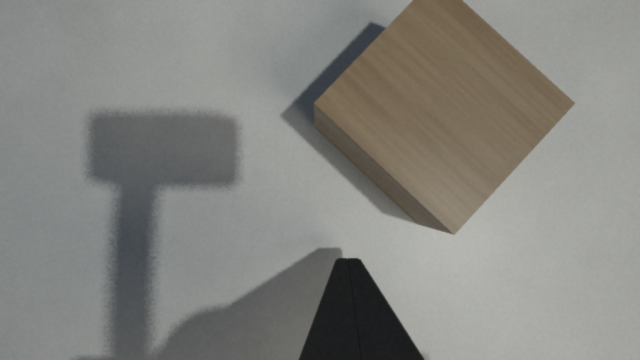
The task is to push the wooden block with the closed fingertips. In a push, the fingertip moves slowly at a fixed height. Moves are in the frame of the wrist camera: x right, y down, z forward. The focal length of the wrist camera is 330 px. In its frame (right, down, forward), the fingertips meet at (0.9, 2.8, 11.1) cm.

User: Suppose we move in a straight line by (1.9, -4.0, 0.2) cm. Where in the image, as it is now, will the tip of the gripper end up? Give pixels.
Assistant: (403, 146)

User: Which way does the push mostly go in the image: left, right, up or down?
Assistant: up

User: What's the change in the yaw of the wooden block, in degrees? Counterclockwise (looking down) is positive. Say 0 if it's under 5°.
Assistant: 0

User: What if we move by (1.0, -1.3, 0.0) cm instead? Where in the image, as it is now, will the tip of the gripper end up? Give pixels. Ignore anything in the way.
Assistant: (376, 225)

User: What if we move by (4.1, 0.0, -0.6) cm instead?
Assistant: (477, 267)

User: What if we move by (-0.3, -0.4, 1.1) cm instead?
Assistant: (337, 245)

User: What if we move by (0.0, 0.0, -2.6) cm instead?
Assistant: (355, 288)
